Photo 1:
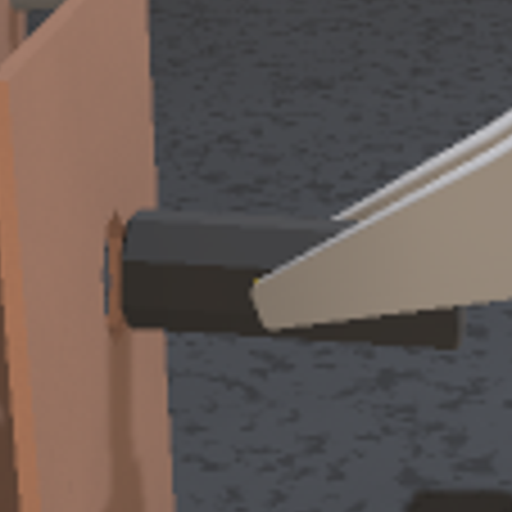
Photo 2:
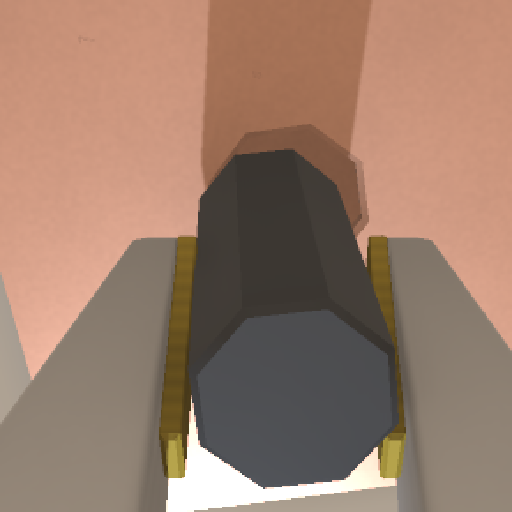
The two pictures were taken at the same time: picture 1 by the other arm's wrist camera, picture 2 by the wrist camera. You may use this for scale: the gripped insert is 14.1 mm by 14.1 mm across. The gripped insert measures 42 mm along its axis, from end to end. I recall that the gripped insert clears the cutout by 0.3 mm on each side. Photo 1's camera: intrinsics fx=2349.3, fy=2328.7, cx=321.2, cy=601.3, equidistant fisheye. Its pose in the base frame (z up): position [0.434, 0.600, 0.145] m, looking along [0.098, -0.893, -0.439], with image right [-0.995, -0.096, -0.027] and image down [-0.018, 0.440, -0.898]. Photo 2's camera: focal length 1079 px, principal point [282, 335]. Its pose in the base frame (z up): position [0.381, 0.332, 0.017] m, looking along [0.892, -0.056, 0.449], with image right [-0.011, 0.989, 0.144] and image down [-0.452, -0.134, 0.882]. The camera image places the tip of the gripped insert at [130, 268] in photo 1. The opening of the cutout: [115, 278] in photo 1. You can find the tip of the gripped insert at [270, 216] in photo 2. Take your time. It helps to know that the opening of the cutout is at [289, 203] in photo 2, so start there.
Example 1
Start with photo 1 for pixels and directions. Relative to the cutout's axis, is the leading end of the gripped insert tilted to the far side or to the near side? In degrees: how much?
Far side, 2°

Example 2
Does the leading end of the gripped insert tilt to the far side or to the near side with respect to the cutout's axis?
Far side

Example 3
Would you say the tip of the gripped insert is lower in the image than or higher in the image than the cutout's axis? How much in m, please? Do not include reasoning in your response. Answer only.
Higher, 0.0013 m

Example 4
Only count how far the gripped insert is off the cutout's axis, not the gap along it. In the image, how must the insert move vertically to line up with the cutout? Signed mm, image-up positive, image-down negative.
-1.3 mm

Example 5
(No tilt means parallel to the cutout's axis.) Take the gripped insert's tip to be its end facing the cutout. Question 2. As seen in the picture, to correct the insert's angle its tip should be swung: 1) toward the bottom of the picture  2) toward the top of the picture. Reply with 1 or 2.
1

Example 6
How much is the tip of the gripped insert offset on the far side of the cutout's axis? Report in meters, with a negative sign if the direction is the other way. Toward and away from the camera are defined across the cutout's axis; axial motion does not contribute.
+0.0018

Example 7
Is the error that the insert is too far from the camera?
Yes
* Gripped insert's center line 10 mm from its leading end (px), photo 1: [209, 272]
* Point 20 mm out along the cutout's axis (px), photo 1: [276, 278]
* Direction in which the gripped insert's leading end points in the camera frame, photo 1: [-0.99, -0.08, 0.12]
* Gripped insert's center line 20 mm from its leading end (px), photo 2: [279, 286]
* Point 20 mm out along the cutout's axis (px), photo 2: [293, 280]
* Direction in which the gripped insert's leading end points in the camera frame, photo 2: [-0.05, -0.40, 0.91]
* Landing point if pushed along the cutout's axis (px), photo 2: [270, 211]
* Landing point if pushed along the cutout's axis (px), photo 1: [118, 268]
